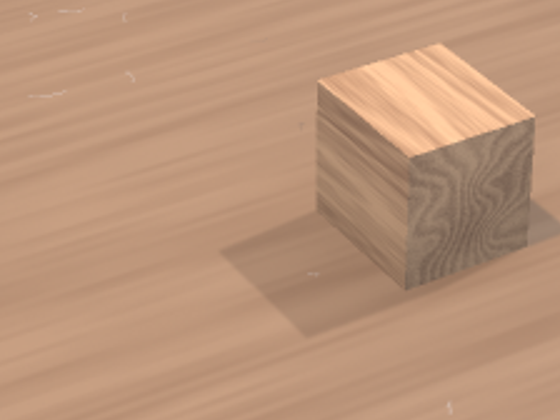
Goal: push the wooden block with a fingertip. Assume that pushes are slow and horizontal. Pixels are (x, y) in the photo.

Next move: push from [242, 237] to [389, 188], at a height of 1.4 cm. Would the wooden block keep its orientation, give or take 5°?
Yes
